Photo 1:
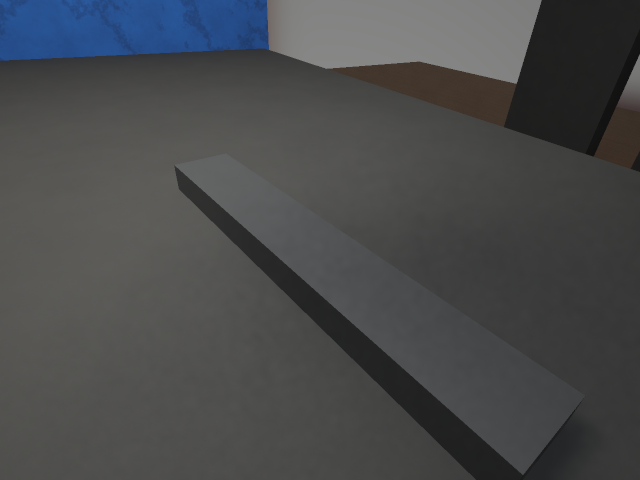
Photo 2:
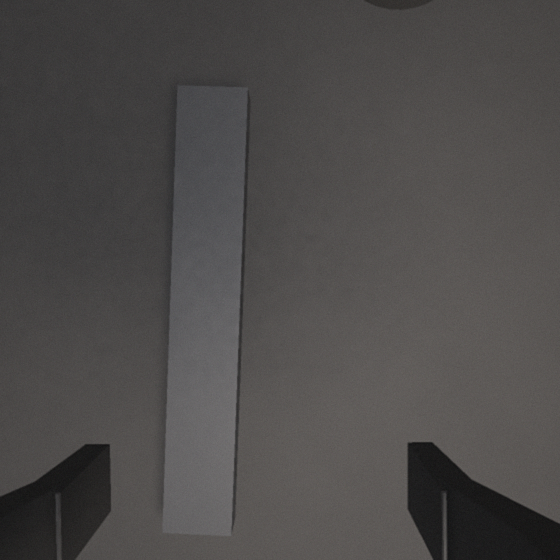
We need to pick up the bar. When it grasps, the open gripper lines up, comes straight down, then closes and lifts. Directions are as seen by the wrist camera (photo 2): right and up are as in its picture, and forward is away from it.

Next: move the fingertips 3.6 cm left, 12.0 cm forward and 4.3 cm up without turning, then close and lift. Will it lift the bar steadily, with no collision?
No.

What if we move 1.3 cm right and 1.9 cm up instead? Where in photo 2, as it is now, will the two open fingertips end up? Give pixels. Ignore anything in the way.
(150, 419) and (447, 417)

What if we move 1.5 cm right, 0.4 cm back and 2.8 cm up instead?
(151, 394) and (458, 391)
